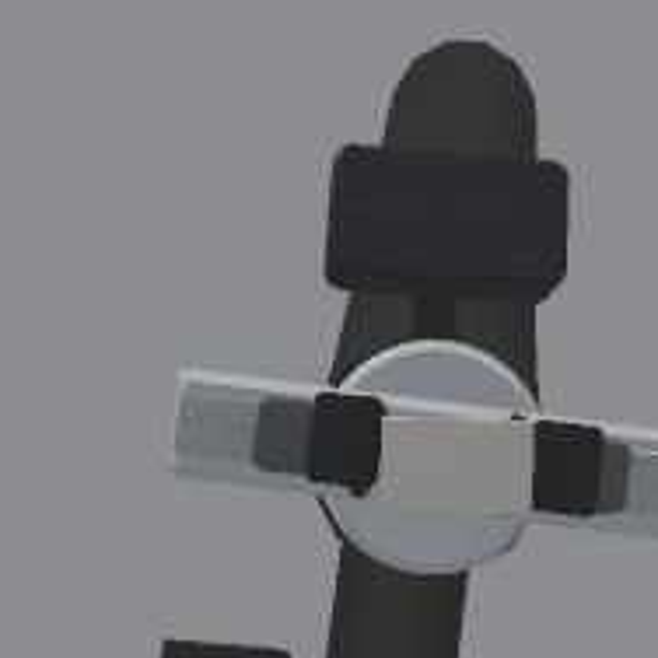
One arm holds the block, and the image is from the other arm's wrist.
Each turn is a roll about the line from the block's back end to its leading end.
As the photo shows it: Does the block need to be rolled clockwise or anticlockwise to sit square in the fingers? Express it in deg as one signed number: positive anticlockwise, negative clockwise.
-6.0
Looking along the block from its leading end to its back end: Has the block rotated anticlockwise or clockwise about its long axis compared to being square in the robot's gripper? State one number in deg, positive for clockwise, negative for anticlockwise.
-6.0
